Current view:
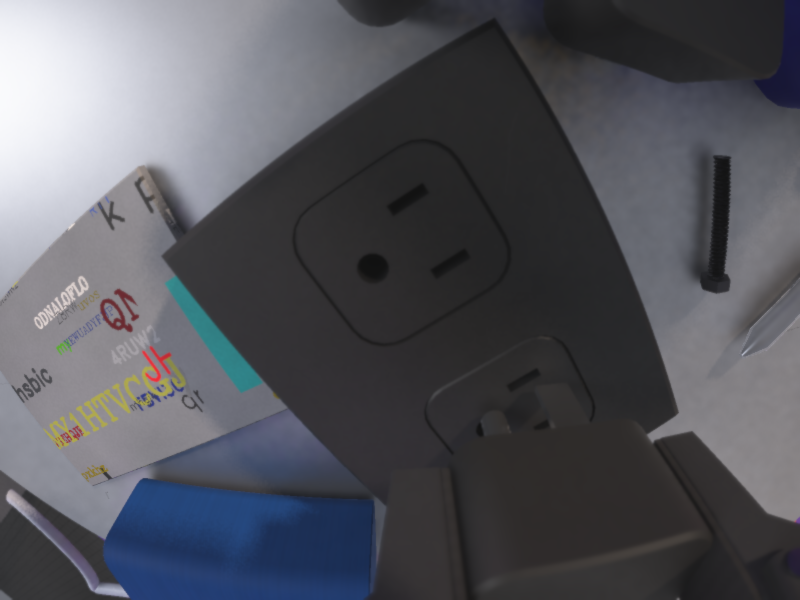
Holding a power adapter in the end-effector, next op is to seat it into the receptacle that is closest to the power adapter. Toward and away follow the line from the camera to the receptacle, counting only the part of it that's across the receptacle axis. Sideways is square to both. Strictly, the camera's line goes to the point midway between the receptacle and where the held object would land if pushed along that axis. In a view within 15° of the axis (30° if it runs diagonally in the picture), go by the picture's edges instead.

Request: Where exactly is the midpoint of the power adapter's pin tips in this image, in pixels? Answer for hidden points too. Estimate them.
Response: (522, 415)

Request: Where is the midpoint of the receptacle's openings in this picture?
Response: (514, 414)

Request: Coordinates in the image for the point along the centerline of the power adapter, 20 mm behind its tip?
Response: (549, 488)

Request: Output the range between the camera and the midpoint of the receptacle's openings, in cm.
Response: 9.0 cm

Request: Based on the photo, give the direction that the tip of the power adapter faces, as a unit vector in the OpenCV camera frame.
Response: [-0.01, -0.38, 0.93]

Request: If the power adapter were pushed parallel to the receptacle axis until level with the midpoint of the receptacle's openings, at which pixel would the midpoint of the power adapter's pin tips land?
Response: (520, 411)

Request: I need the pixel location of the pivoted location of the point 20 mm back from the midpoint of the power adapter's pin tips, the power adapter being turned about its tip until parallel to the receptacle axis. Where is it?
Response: (550, 488)

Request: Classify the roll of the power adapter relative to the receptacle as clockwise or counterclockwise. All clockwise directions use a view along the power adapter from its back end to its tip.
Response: Clockwise

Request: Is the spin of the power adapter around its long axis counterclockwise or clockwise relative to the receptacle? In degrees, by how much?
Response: 30.0° clockwise
